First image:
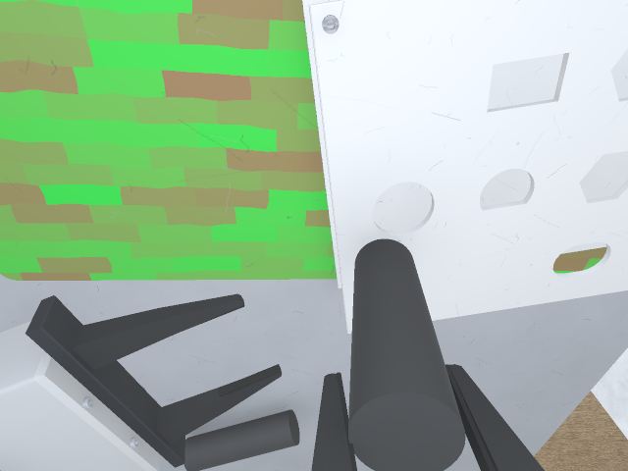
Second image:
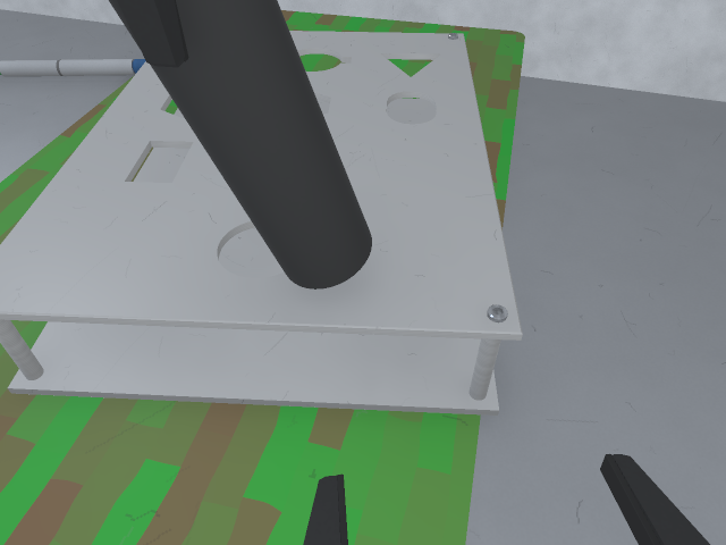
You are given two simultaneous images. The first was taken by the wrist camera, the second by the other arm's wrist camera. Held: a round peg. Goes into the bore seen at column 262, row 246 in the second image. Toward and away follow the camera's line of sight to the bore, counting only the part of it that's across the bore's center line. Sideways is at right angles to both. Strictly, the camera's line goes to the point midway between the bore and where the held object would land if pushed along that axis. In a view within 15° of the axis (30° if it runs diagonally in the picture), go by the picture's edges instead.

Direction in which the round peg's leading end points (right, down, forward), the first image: [0.11, -0.36, 0.93]
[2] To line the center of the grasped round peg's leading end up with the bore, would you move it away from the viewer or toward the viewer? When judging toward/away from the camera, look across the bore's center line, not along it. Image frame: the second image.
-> Away
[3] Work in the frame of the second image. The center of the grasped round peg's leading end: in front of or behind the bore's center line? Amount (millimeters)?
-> 14 mm in front
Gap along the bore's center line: 9 mm
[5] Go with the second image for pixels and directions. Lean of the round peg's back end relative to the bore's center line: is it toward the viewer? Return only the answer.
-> Yes
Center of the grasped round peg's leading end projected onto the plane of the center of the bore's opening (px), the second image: (328, 275)
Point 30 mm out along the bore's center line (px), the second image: (245, 153)
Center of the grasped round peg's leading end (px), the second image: (326, 249)
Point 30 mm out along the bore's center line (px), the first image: (428, 256)
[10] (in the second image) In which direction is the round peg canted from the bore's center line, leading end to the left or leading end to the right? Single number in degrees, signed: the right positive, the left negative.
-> 16
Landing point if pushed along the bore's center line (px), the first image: (379, 252)
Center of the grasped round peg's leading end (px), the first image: (384, 266)
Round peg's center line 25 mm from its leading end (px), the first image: (387, 297)
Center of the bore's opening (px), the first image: (403, 209)
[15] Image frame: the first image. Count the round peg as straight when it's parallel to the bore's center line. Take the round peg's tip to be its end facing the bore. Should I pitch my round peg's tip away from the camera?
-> No.
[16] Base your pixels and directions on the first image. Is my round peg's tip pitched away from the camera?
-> Yes.
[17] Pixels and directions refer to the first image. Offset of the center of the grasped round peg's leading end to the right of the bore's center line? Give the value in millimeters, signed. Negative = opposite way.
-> -16
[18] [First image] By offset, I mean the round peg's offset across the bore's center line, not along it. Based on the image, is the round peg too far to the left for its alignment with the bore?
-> Yes
